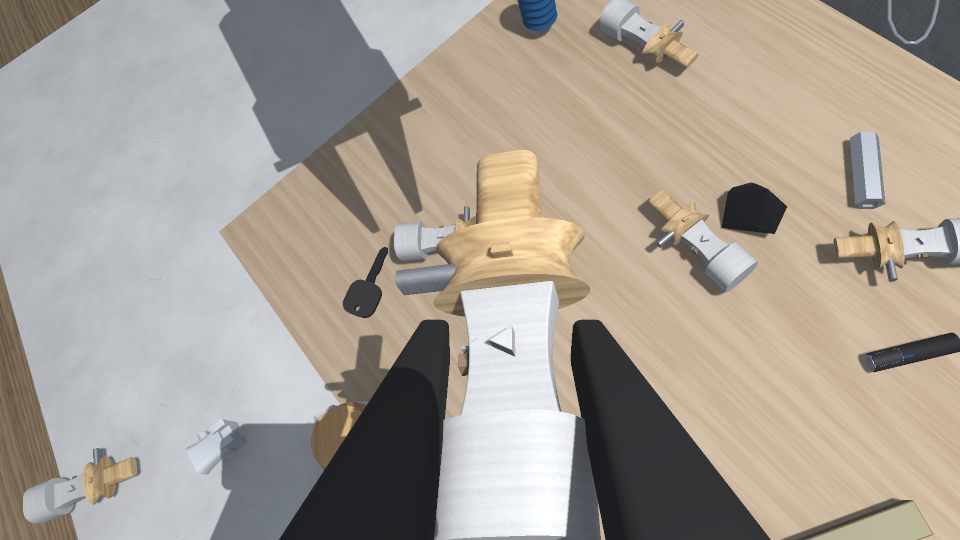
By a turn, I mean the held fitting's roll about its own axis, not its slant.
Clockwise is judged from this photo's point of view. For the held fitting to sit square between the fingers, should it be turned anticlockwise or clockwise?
clockwise
